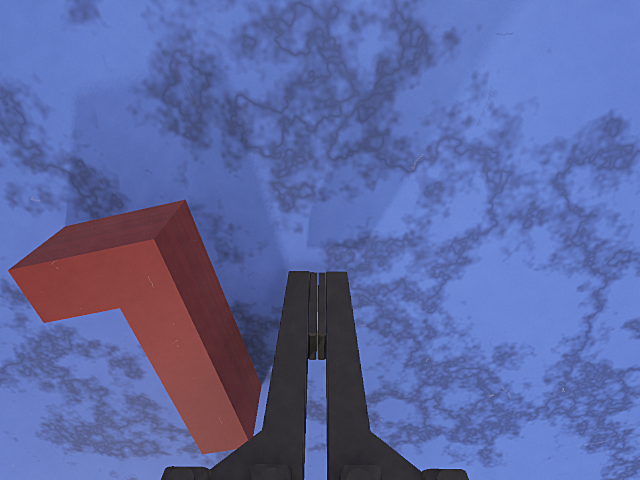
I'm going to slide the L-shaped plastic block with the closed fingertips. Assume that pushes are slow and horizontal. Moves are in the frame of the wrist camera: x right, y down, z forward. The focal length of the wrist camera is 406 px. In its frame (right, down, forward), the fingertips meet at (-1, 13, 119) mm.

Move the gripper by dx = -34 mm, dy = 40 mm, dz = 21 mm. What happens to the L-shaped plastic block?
It slides, and turns clockwise by about 20° (seen from above).
